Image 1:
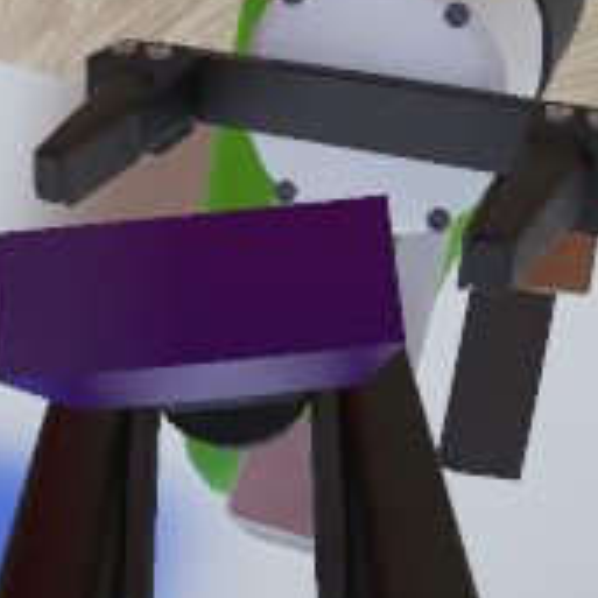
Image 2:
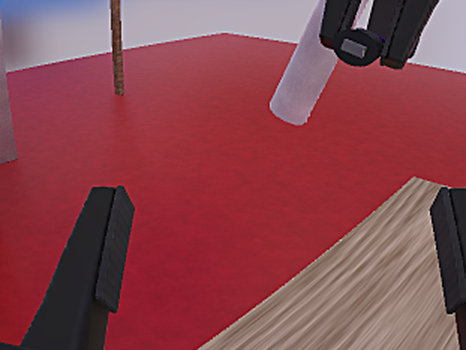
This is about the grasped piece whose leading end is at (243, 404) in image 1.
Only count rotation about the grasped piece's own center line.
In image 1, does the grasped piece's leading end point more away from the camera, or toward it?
Away

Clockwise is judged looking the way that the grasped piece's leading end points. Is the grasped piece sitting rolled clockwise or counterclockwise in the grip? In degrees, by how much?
Counterclockwise, 5.6°

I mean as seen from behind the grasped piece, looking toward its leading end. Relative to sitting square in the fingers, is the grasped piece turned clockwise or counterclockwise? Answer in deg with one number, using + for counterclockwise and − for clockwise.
5.6

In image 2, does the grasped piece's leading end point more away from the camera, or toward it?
Toward

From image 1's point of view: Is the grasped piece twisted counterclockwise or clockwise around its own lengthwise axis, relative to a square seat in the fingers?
Counterclockwise
